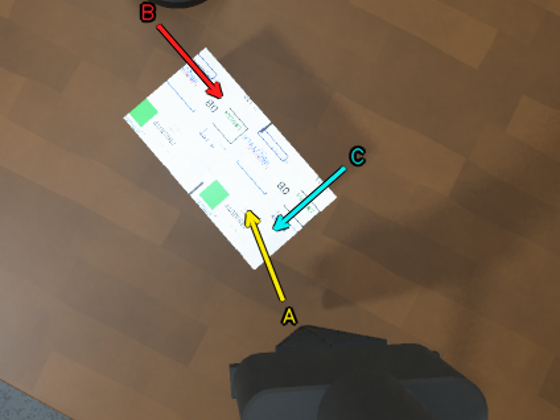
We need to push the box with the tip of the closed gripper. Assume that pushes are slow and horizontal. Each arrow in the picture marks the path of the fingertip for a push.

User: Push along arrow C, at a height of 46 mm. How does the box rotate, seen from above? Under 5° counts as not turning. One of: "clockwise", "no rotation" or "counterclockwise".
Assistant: clockwise
